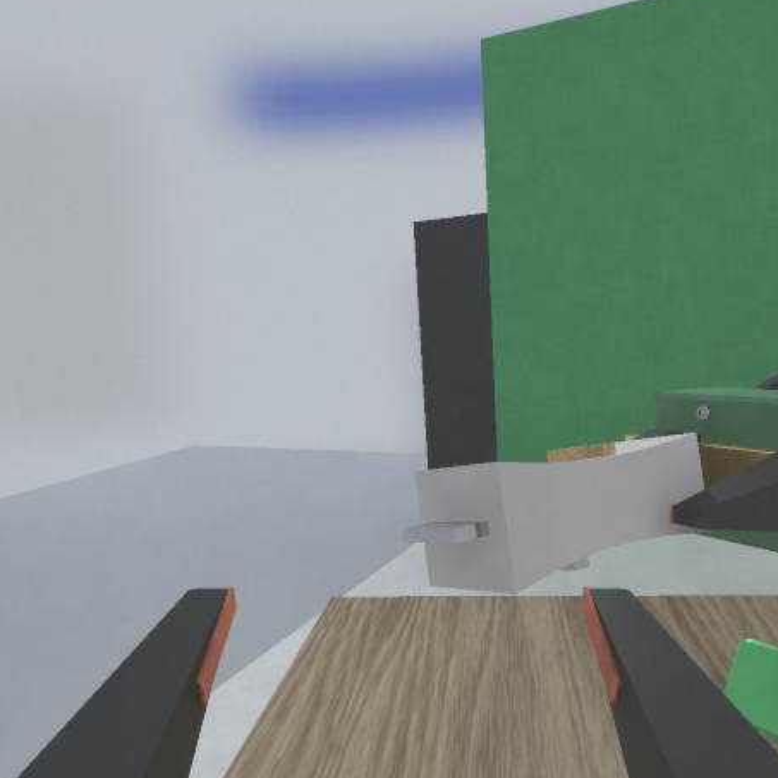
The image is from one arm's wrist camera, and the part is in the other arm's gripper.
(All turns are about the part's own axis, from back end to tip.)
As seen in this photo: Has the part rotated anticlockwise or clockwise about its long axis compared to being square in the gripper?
Anticlockwise
